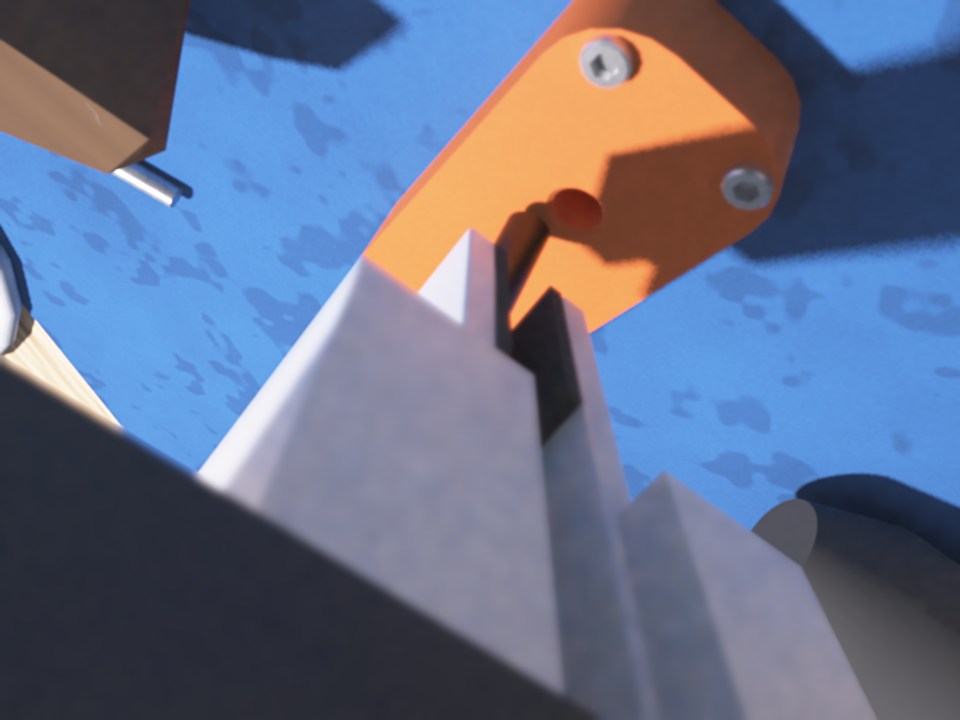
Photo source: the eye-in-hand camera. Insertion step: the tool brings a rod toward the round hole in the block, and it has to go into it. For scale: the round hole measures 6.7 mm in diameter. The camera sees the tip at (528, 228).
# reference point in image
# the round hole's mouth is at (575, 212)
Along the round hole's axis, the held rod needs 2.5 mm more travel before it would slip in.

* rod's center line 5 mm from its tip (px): (514, 255)
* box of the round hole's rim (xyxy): [550, 191, 601, 232]
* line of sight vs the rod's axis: 48 deg
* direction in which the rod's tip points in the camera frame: [0.38, -0.74, 0.55]
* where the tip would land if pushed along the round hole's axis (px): (534, 216)

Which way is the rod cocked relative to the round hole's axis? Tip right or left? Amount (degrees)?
0 deg

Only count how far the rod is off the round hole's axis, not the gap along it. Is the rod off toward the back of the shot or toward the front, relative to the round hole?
Toward the back

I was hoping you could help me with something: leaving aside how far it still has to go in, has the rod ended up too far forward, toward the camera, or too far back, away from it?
back
